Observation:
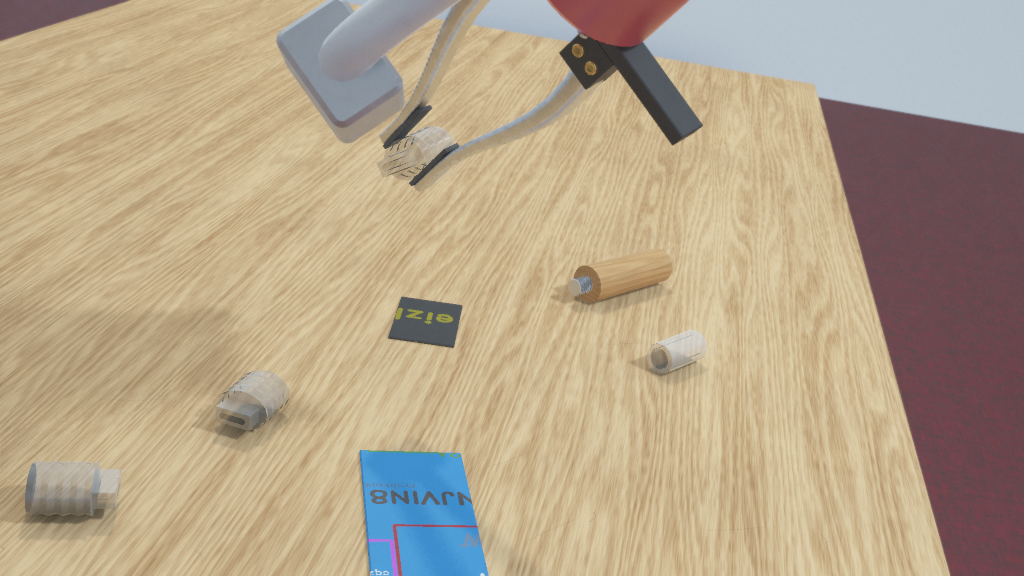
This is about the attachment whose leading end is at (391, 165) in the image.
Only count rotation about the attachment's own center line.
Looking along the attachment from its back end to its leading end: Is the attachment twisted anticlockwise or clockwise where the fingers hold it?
Anticlockwise
